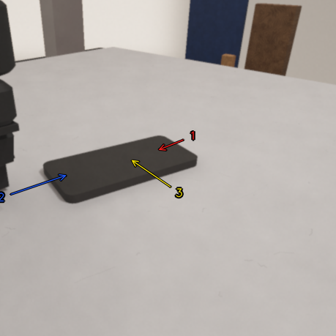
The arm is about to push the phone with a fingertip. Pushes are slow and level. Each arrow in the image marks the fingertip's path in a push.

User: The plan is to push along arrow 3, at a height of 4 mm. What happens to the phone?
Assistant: It slides, and turns counterclockwise by about 20° (seen from above).
